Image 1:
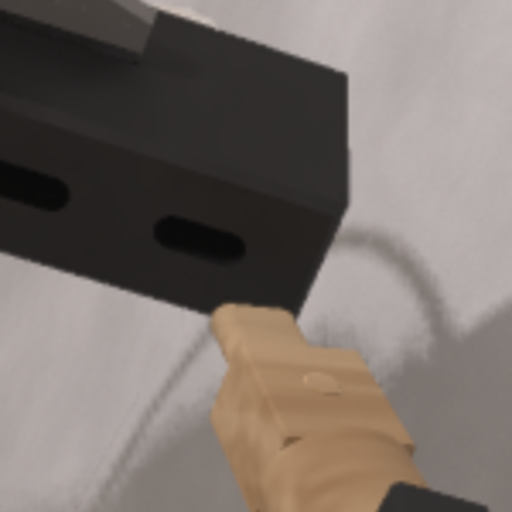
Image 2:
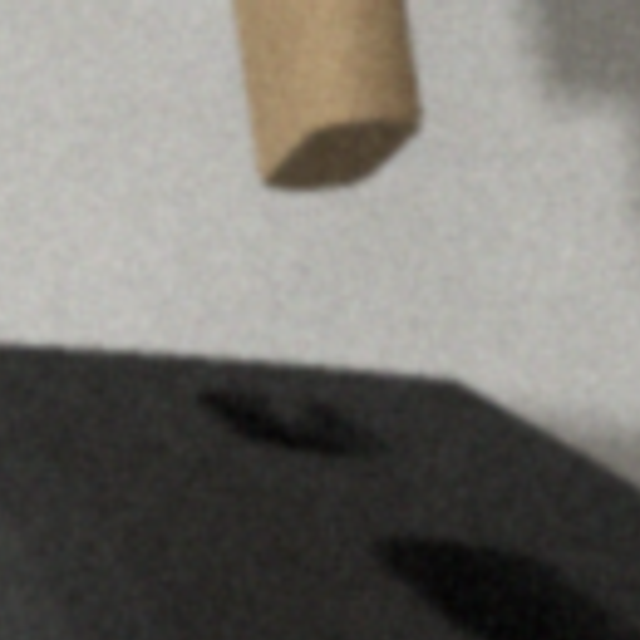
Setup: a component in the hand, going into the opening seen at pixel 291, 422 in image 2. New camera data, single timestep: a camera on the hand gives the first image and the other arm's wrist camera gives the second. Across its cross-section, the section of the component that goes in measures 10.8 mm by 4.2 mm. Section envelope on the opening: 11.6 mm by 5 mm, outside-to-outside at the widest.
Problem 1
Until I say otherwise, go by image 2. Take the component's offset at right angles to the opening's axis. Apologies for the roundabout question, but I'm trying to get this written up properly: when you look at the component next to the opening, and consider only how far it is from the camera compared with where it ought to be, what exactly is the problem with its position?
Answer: It's too far from the camera
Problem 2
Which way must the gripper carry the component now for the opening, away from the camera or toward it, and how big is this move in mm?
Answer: Toward the camera, 9 mm.
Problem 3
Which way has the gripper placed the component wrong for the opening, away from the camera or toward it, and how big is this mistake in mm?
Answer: Away from the camera, 9 mm.
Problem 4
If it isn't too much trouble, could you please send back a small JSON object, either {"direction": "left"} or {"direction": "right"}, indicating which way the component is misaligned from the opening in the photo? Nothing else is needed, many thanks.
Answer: {"direction": "right"}
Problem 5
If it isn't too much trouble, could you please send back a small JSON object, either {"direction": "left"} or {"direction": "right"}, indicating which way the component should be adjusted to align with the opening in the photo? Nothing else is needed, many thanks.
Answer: {"direction": "left"}
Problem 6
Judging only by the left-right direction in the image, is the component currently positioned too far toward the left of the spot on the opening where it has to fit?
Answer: No
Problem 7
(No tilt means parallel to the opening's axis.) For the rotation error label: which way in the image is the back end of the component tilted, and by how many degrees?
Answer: Left, 12°
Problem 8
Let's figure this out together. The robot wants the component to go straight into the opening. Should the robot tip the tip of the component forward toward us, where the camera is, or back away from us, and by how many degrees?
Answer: Back away from us, 17 degrees.
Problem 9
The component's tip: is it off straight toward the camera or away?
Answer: Toward, by 17°.
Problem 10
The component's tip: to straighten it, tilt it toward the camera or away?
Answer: Away, by 17°.
